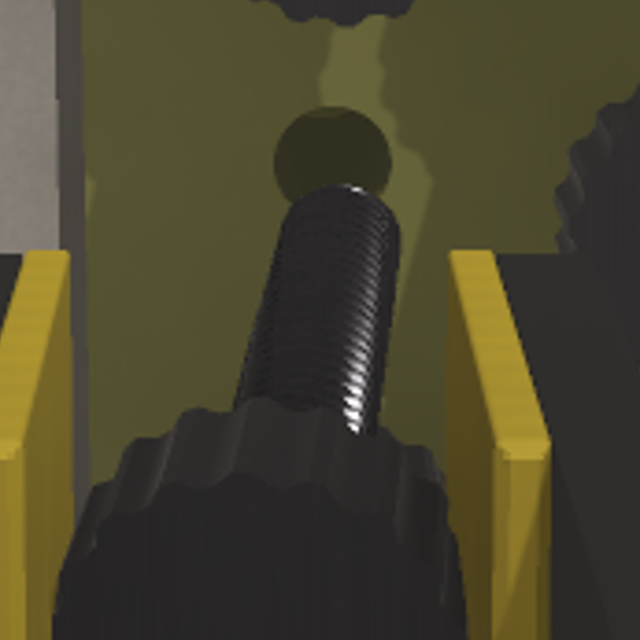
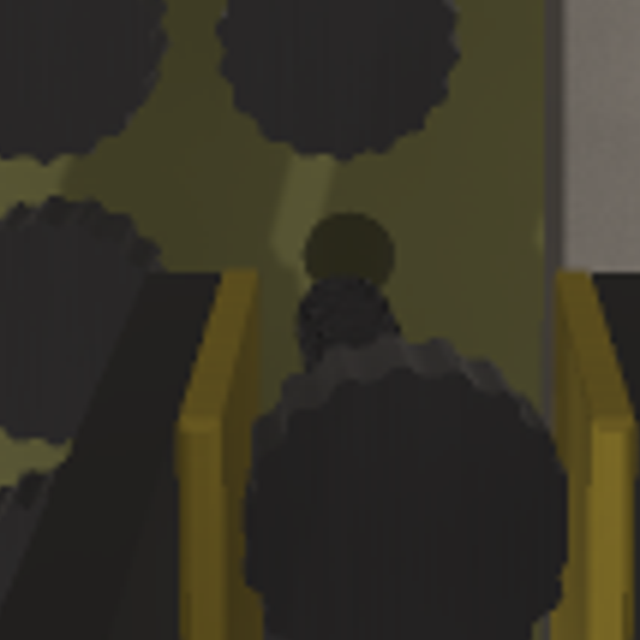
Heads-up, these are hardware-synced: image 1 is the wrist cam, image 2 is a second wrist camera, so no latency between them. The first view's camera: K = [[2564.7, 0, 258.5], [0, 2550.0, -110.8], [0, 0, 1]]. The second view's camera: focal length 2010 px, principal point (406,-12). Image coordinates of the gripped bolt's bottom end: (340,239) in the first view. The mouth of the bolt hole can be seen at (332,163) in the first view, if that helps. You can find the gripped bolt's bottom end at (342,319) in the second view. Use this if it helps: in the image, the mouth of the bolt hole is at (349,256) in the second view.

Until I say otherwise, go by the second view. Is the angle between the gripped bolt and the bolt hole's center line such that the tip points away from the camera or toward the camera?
away

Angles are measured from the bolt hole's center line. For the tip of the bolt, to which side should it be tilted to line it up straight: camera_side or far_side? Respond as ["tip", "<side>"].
["tip", "camera_side"]

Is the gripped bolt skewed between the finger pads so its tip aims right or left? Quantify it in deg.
left, 6 deg

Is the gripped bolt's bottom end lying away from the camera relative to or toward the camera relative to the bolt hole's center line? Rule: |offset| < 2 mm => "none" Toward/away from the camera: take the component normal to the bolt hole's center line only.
none
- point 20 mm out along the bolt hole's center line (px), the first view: (345,275)
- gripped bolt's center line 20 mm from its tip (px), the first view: (303,423)
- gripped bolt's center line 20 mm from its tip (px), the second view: (371,409)
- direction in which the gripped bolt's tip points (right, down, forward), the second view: [-0.10, -0.07, 0.99]
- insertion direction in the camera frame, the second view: [0.00, -0.16, 0.99]
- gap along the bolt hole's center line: 1.4 cm
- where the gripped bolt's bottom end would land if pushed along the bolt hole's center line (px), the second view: (349,254)
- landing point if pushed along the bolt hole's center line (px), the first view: (332,166)

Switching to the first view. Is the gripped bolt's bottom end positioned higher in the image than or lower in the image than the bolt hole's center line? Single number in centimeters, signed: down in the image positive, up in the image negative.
0.0
